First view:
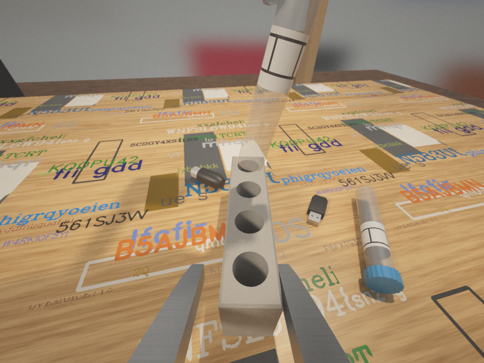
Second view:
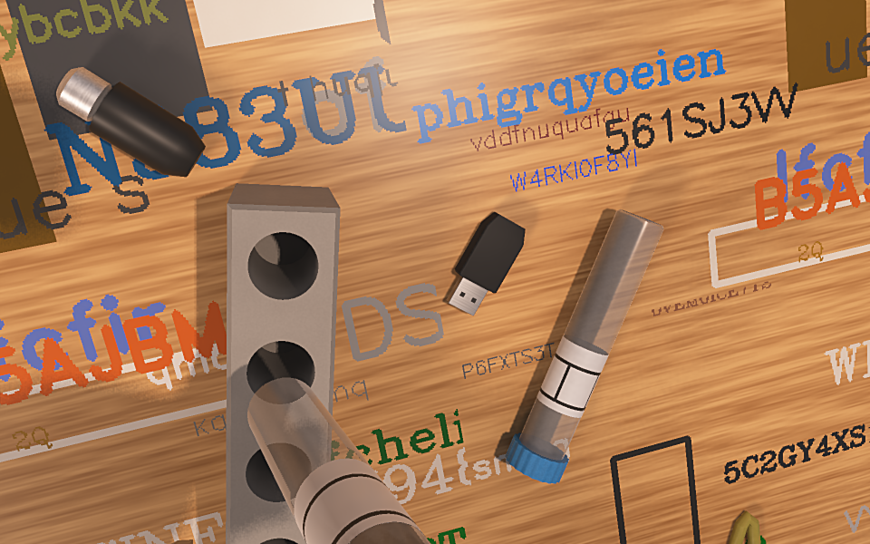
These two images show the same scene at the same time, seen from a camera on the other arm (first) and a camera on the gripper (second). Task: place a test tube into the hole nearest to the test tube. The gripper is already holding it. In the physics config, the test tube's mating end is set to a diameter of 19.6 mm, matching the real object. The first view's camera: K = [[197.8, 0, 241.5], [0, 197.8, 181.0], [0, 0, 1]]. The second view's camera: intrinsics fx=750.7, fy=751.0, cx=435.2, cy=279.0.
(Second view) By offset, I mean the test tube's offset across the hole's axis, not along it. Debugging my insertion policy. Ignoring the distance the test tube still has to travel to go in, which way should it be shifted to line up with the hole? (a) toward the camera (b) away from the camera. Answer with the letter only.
a
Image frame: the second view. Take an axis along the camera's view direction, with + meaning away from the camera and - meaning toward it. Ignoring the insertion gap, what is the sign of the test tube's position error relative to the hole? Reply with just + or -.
+
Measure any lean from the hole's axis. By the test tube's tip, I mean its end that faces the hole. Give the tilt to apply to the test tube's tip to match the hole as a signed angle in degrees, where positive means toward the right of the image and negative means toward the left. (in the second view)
+12°
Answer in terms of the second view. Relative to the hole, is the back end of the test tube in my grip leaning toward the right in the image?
Yes
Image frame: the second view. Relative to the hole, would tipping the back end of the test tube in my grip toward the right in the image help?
No
